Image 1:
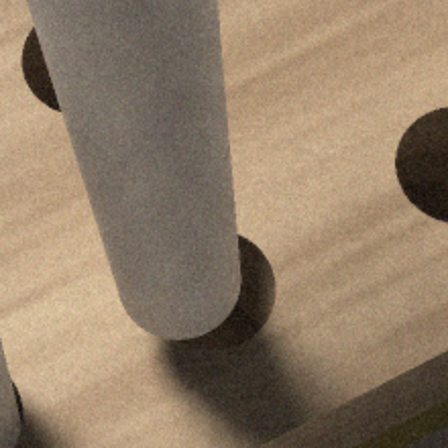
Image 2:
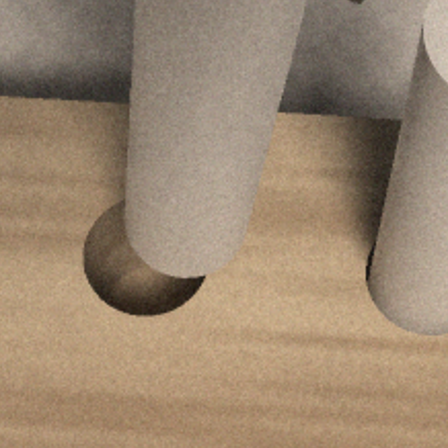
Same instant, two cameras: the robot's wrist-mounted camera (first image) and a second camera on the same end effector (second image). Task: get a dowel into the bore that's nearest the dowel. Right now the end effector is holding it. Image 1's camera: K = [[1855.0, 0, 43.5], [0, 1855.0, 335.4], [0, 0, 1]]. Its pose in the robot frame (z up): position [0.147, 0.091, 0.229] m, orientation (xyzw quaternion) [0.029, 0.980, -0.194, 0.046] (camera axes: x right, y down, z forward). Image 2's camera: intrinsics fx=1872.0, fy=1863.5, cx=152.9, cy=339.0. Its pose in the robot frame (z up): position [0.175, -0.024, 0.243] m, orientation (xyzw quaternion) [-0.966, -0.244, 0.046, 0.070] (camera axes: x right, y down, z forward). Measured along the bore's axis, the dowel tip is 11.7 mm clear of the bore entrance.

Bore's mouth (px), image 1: x=212, y=288
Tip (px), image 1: x=178, y=279
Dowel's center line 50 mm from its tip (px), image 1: x=143, y=100
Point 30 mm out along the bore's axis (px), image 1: x=224, y=196
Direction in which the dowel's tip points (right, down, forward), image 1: [0.13, 0.26, 0.96]
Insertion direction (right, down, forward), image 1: [0.05, 0.27, 0.96]
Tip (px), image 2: x=186, y=218
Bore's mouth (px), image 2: x=146, y=255
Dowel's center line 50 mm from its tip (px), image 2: x=215, y=26
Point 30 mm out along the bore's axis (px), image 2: x=131, y=157
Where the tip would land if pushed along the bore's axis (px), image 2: x=189, y=254
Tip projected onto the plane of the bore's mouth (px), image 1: x=176, y=311
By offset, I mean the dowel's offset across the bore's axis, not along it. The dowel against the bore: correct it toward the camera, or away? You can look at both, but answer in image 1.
away
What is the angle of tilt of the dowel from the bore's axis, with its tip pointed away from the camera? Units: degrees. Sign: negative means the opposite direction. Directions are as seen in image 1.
+1.4
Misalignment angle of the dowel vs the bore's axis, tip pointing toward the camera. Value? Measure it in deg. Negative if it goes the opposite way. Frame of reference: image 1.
-1.4
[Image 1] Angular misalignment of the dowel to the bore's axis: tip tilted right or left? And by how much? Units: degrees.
Right, 4.5 degrees
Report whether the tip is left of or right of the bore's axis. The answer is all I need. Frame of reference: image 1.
Left
